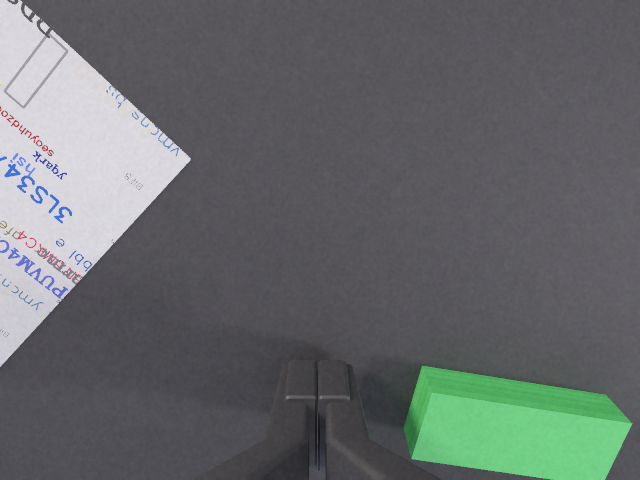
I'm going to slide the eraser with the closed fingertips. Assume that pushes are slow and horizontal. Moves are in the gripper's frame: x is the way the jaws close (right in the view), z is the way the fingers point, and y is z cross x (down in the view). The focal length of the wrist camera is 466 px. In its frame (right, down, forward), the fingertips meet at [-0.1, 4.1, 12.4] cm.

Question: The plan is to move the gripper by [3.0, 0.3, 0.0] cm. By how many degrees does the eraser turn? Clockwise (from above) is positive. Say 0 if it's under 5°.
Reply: 0

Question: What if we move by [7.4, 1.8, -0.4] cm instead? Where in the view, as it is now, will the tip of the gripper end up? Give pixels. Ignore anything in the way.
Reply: [592, 463]
